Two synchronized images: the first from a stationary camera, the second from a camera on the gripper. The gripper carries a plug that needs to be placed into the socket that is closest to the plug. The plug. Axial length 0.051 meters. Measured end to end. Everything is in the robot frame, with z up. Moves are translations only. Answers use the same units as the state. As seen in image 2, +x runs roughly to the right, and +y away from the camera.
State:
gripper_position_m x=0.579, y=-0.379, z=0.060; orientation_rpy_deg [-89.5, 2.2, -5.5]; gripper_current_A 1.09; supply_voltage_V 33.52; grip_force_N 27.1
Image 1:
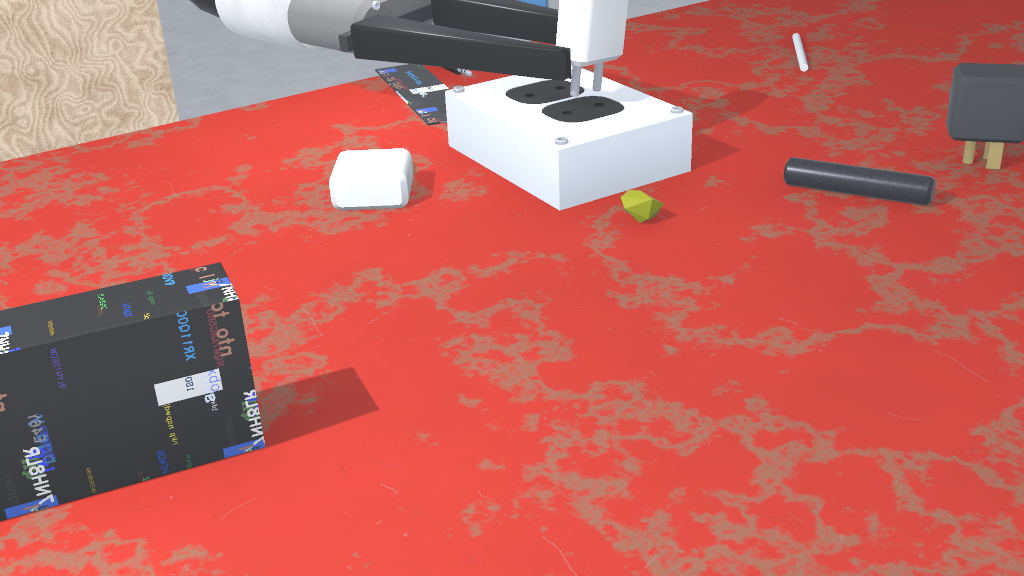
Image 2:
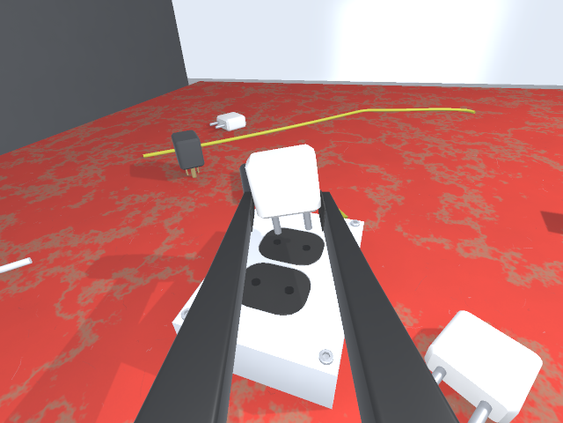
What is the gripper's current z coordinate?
0.060 m
